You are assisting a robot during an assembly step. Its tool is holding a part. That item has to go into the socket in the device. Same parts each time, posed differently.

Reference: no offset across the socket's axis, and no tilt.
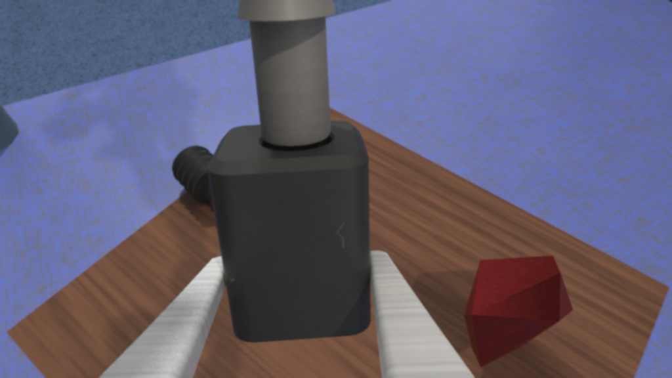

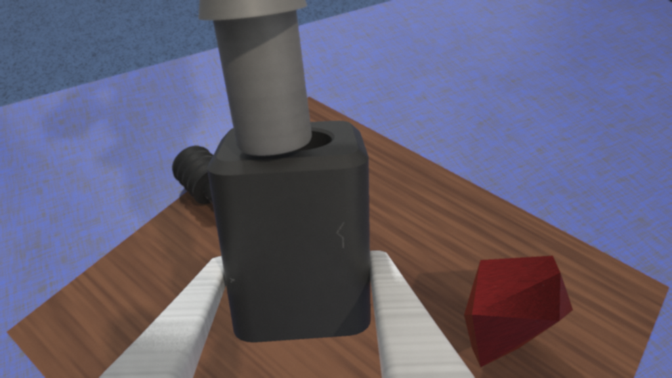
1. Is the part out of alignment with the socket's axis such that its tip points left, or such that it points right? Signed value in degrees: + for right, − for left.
3.3
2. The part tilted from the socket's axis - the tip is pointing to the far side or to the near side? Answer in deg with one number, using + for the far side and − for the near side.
-0.6
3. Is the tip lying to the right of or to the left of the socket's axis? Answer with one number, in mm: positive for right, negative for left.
-4.2
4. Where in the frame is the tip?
[275, 142]

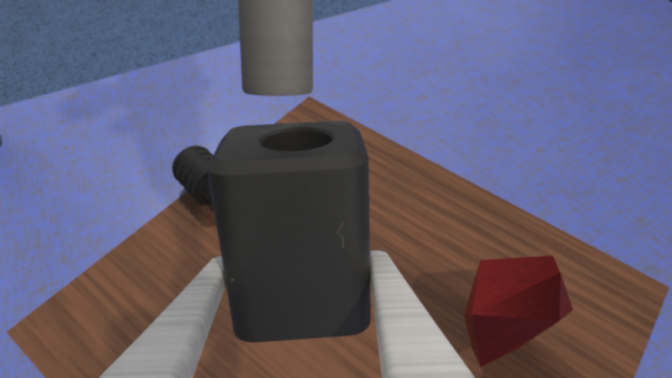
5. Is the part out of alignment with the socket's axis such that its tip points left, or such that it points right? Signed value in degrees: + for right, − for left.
-3.7
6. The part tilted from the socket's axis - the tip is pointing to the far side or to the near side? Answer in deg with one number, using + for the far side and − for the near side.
-6.4
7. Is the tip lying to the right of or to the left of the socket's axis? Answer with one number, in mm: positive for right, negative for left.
-2.9
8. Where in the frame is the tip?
[277, 92]

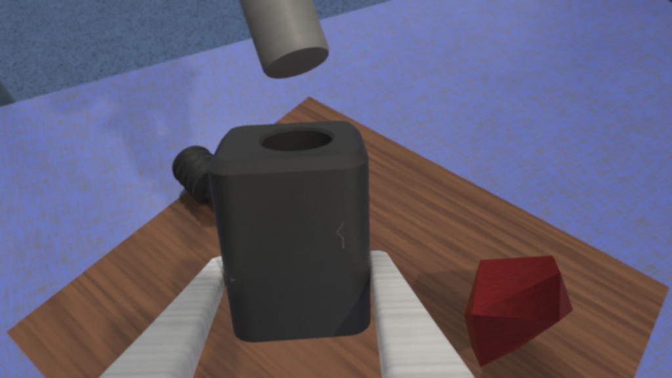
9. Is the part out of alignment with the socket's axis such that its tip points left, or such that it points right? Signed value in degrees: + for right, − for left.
14.5
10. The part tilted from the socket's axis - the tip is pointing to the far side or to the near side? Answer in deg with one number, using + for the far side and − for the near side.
-30.6
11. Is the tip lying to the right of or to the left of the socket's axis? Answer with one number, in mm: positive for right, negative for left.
1.2
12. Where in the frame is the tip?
[297, 63]

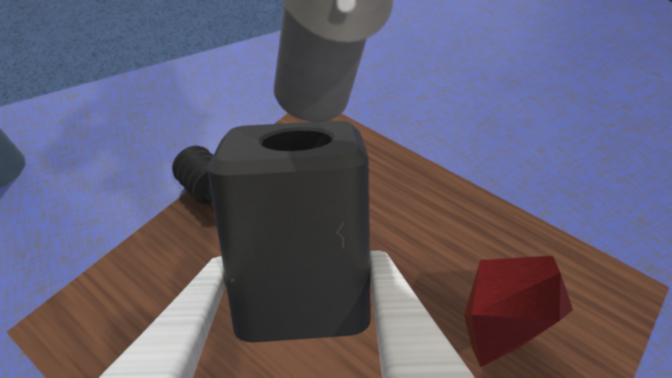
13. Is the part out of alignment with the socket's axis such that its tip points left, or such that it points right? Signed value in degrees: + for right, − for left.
-11.1
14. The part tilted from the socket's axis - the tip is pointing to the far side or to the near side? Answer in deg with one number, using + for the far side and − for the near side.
29.8
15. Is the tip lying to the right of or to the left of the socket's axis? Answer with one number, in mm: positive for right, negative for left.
3.3
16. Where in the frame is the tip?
[310, 96]

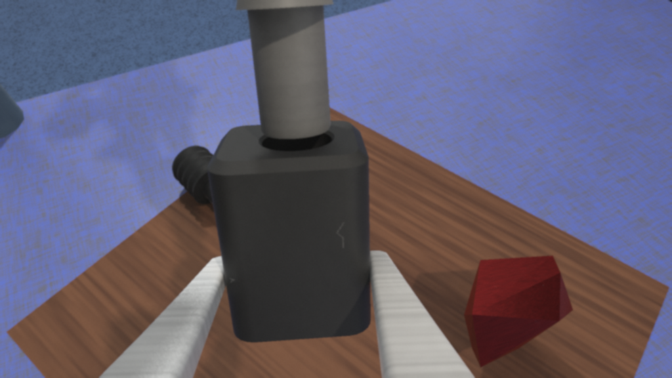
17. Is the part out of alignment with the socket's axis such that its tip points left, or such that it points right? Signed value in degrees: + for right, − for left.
0.7
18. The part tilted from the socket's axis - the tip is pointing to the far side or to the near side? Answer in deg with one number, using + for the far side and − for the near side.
-2.8
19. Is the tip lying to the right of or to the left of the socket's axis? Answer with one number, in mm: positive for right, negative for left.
0.1
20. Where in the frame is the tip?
[296, 129]

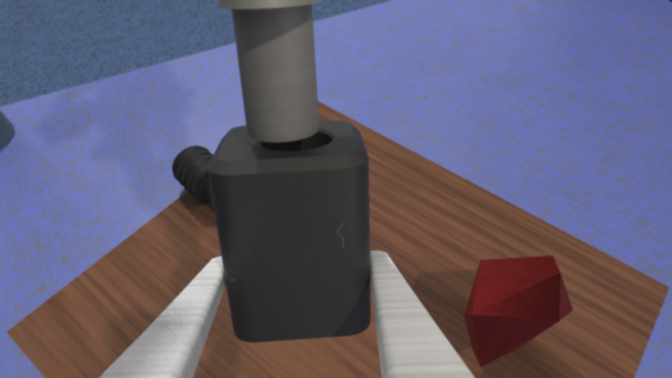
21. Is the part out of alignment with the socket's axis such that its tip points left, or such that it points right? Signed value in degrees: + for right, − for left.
0.3
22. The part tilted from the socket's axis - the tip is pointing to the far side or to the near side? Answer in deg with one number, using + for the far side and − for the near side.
-0.3
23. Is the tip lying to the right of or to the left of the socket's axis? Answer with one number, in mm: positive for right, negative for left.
-2.4
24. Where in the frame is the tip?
[283, 131]

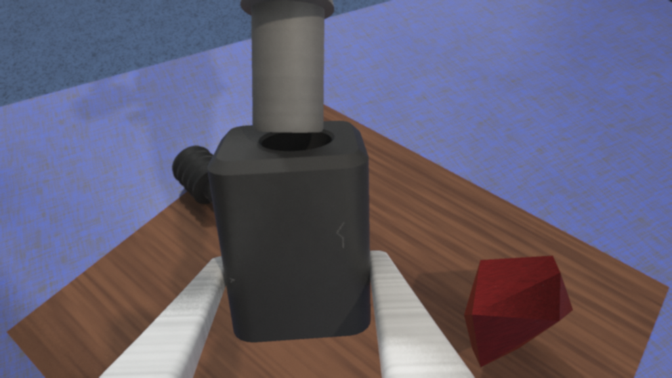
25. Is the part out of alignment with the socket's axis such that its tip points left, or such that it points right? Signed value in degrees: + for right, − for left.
-4.6
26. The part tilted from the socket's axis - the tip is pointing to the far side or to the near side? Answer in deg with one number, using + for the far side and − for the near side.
-15.4
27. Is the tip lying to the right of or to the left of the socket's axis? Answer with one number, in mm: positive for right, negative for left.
-1.6
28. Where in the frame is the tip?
[288, 131]
